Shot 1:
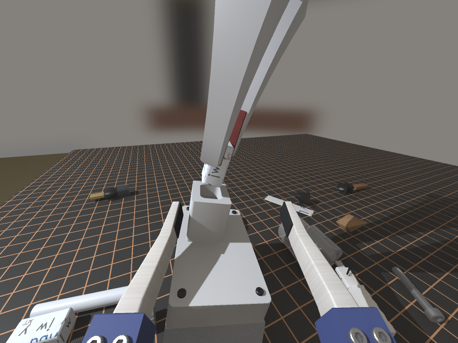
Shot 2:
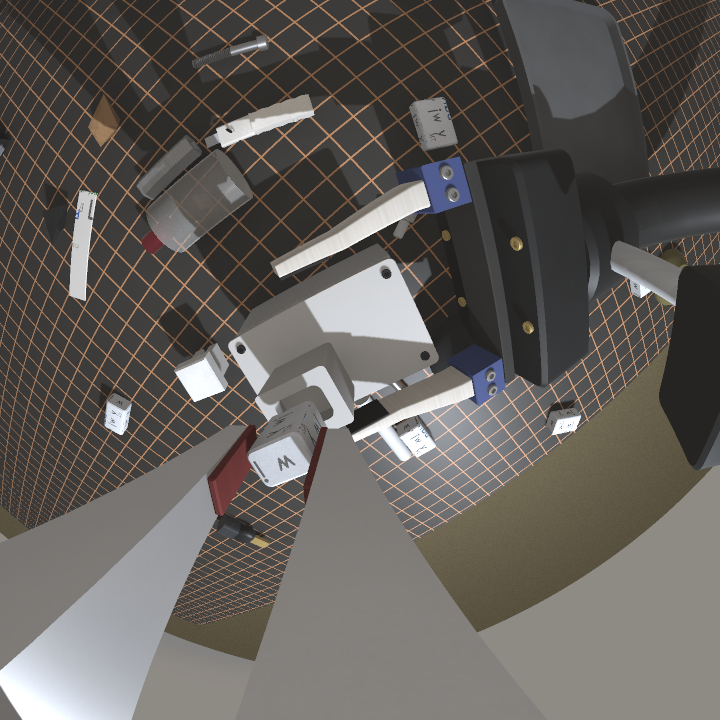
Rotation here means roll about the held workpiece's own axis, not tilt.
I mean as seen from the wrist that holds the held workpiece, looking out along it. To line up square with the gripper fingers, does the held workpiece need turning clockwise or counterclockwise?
clockwise
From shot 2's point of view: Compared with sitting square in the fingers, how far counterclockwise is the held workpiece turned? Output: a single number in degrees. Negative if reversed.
26
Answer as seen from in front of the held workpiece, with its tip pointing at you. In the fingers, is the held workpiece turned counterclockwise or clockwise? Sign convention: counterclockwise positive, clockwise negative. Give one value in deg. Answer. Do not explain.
-26
